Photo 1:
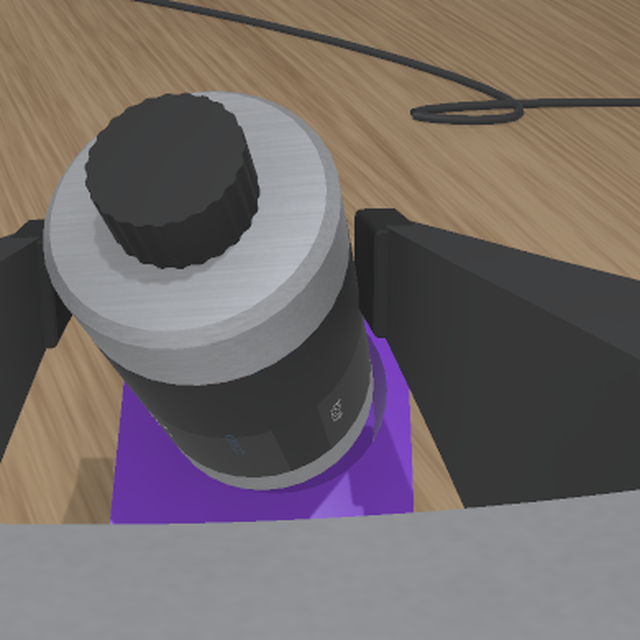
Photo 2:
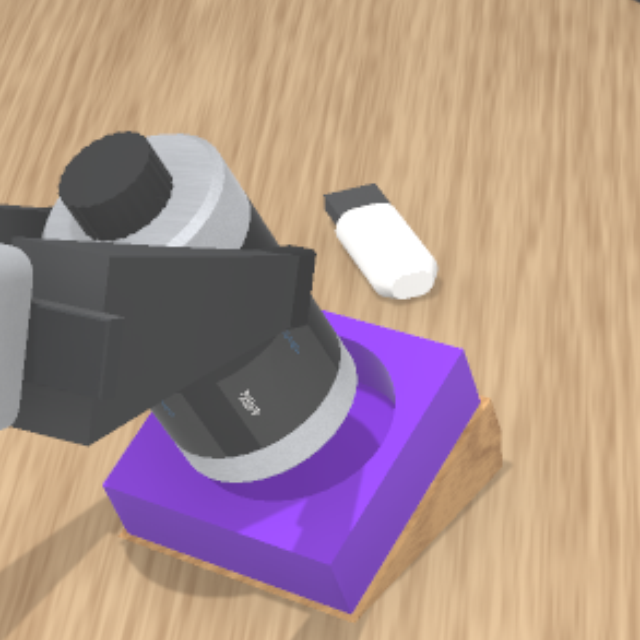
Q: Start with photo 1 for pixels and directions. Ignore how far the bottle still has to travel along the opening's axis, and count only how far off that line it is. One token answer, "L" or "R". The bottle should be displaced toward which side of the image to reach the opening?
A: R

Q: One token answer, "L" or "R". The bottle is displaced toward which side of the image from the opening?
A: L

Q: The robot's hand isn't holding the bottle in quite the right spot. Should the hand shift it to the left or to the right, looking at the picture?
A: It should shift it to the right.

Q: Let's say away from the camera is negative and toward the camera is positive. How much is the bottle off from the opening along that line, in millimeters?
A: +4.2 mm

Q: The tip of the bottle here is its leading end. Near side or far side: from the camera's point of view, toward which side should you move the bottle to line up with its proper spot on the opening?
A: Far side

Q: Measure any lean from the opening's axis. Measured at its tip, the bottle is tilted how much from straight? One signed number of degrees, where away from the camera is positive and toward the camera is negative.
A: +2°

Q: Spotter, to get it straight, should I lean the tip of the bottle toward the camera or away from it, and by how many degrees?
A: Toward the camera, 2°

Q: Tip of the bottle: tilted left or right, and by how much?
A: Right by 12°

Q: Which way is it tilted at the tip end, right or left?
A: right

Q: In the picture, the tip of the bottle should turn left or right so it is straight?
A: left
